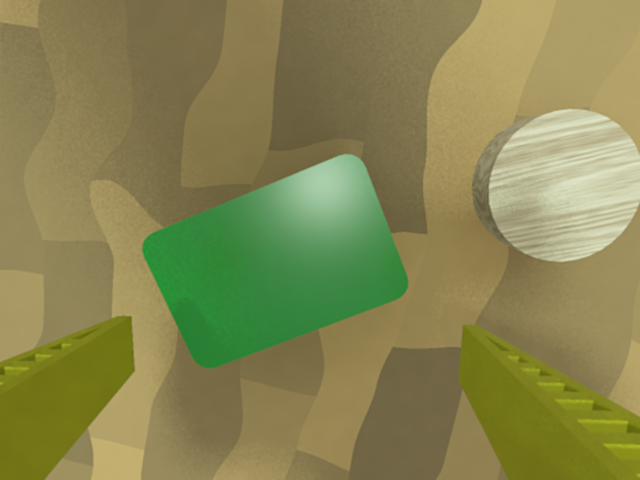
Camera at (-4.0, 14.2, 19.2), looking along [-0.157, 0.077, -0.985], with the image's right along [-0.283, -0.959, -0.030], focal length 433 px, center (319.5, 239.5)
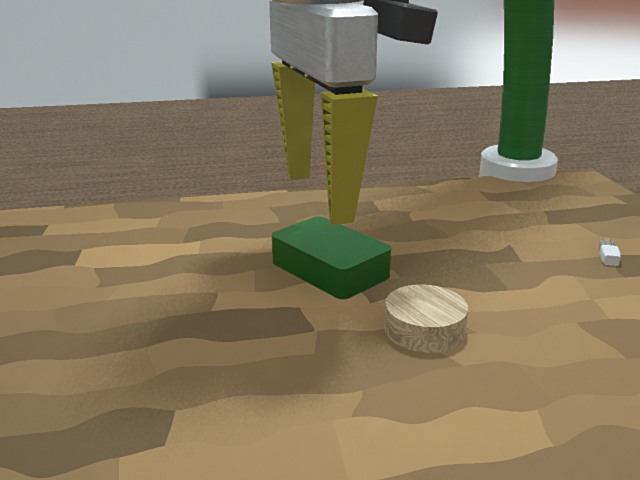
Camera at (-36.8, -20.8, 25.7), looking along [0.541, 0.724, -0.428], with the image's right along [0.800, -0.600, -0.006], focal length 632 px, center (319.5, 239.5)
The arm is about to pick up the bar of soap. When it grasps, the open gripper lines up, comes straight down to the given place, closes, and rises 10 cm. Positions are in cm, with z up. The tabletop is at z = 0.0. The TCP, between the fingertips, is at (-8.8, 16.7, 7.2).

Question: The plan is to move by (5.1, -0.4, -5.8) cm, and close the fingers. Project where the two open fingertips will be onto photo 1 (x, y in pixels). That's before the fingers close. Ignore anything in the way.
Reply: (161, 170) and (398, 174)

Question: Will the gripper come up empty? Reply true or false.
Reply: true

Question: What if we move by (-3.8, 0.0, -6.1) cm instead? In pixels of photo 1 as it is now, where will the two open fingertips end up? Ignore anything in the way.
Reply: (223, 364) and (440, 370)

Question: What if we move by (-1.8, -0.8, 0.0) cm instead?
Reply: (179, 391) and (501, 401)

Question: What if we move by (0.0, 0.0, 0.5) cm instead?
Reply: (126, 350) and (467, 360)

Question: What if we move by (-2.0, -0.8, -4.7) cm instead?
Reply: (221, 336) and (459, 343)

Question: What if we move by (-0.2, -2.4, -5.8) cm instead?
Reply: (247, 277) and (476, 283)

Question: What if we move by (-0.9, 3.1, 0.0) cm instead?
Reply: (49, 395) and (365, 405)
